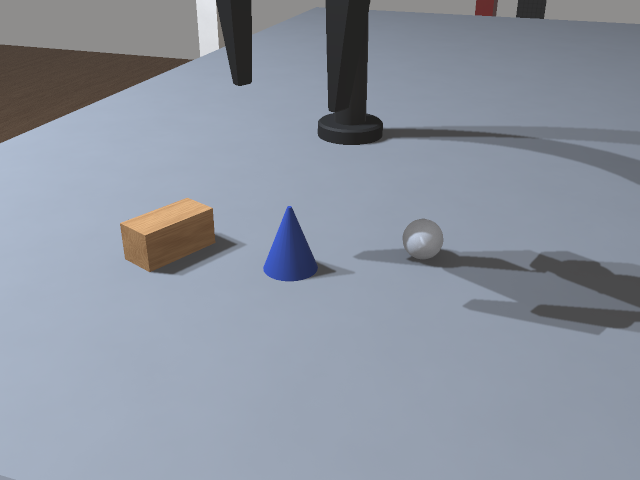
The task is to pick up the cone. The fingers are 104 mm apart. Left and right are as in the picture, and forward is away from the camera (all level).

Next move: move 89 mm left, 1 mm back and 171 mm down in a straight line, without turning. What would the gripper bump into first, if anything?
The block
